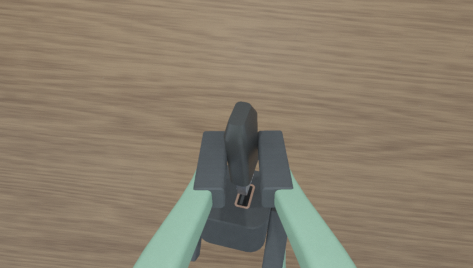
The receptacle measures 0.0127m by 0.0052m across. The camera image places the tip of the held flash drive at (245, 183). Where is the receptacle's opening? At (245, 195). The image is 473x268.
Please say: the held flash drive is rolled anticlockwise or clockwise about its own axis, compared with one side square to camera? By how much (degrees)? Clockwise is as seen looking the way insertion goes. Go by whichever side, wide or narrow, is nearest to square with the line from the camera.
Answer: 21° clockwise
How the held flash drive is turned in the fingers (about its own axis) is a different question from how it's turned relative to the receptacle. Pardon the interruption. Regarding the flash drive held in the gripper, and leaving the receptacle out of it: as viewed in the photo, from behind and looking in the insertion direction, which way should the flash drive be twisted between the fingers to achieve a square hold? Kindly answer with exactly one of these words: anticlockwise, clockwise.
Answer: anticlockwise
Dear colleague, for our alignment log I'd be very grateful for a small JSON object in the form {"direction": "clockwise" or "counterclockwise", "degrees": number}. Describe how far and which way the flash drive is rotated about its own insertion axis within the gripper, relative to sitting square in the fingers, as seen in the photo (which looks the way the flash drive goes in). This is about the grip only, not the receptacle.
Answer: {"direction": "clockwise", "degrees": 18}
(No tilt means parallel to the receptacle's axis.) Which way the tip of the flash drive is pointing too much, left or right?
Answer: It points too much to the right.
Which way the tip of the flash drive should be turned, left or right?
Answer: It should be turned to the left.
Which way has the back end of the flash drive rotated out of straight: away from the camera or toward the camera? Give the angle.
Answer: Toward the camera, 10°
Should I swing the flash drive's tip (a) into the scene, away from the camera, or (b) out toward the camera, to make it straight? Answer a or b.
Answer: b
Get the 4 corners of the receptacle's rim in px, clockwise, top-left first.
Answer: (242, 184), (253, 186), (247, 207), (236, 204)
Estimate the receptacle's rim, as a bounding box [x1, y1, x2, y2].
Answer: [236, 184, 253, 207]
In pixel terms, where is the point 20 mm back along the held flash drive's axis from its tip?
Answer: (243, 158)
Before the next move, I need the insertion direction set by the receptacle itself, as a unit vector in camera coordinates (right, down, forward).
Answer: [-0.01, 0.75, 0.67]
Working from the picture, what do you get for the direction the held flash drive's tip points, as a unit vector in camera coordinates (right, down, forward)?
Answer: [0.06, 0.63, 0.78]
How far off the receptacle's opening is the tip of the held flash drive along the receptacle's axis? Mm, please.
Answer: 8.8 mm
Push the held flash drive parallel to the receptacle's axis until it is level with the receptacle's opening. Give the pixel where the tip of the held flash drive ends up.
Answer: (245, 195)
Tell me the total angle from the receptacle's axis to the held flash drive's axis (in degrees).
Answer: 10
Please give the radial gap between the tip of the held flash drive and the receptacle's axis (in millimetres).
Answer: 0.1
